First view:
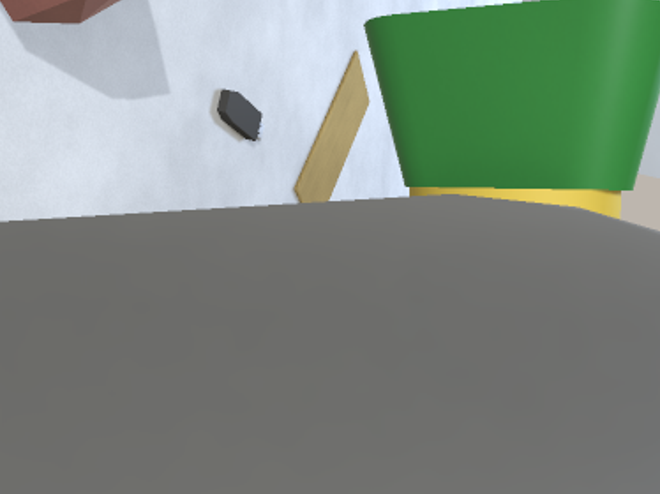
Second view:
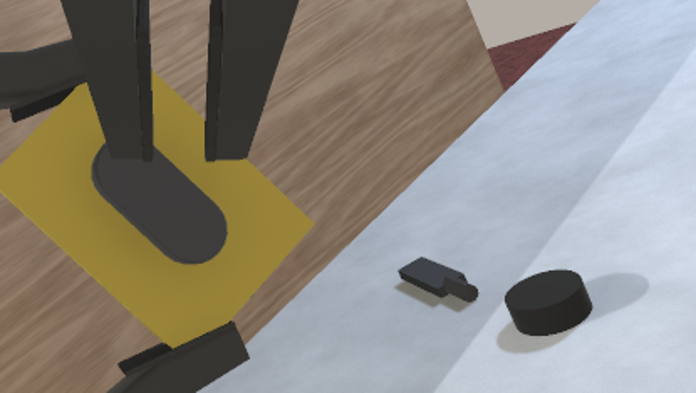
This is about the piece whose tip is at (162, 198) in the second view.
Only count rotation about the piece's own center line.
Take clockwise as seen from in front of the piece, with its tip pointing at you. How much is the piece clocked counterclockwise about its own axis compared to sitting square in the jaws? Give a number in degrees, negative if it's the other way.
+24
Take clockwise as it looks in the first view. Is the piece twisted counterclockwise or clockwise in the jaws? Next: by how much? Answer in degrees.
24 degrees clockwise
